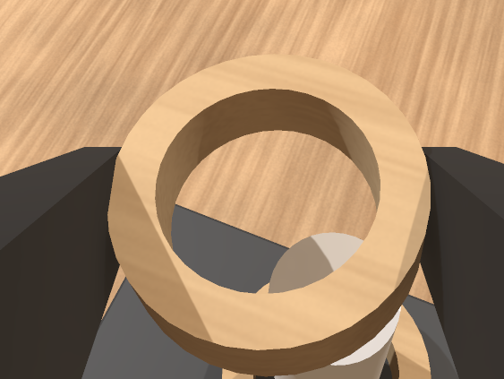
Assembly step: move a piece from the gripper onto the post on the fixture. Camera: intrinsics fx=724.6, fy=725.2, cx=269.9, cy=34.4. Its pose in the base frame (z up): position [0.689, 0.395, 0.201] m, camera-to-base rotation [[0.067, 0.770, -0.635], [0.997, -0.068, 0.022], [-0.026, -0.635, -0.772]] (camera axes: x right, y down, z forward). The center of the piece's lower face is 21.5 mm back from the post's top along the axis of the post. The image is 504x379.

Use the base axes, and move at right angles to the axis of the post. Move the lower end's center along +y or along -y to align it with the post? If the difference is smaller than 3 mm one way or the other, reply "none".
+y
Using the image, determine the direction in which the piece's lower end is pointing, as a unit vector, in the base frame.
[0.00, 0.05, -1.00]
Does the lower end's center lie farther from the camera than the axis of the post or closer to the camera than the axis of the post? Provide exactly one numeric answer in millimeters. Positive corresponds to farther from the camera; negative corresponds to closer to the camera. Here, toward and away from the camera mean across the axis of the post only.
+4.3
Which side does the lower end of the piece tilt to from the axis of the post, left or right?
Right
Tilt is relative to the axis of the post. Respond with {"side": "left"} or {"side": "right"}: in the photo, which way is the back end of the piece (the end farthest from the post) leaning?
{"side": "left"}
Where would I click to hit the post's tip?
(334, 295)
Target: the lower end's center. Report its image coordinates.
(273, 218)
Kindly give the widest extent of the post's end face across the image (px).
136
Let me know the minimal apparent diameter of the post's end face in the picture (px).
129
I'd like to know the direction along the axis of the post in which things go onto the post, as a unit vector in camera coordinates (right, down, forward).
[0.03, 0.63, 0.77]
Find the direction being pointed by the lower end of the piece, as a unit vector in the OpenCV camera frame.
[0.08, 0.63, 0.77]
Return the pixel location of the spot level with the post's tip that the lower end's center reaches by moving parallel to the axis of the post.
(276, 269)
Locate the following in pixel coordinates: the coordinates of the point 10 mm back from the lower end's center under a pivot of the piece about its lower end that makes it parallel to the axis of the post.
(271, 190)
